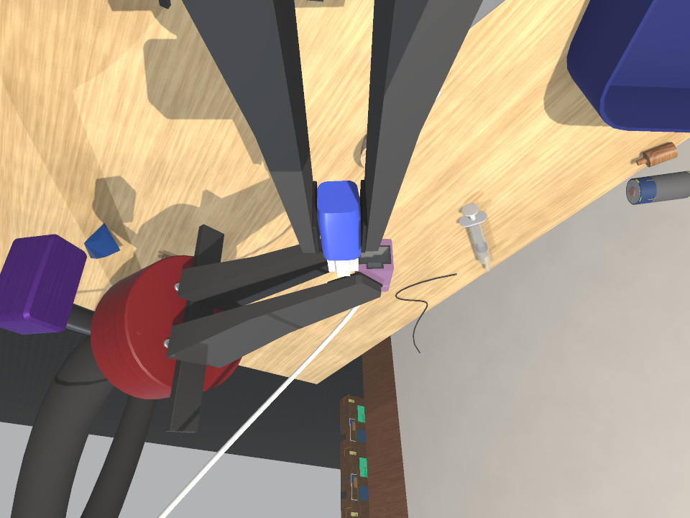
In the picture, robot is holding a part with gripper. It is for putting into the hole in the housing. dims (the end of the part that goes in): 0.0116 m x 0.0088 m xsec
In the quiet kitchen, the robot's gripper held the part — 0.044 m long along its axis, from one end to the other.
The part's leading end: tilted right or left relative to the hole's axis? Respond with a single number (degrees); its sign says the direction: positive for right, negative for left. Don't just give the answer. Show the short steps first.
Leading end at (343, 264)
30 mm back along its center line: (339, 222)
If it were straight, that would be at (343, 225)
The difference has a component of 3.5 px left
At about 2.97 px/mm, that's 3.5 / 2.97 = 1.2 mm
Its back end leans asin(1.2 / 30) = 2° that way, so its leading end points right
Final answer: 2

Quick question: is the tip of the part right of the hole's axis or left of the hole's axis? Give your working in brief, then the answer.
Leading end at (343, 264), hole at (374, 254)
Gap along the axis ≈ 5.1 mm
Pushed straight in, it lands at (343, 269)
Its miss has a component of 29.7 px left
Scale that way ≈ 2.41 px/mm
Offset = 29.7 / 2.41 = 12.3 mm
Final answer: left

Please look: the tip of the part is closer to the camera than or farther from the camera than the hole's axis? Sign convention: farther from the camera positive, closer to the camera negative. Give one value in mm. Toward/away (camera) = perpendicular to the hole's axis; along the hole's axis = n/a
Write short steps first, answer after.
Leading end at (343, 264), hole at (374, 254)
Gap along the axis ≈ 5.1 mm
Pushed straight in, it lands at (343, 269)
Its miss has a component of 17.2 px closer to the camera
Scale that way ≈ 2.16 px/mm
Offset = 17.2 / 2.16 = 8.0 mm
Final answer: -8.0

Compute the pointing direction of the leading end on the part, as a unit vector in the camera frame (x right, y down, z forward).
[0.04, 0.48, 0.88]

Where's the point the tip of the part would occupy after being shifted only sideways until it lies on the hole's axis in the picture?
(375, 248)
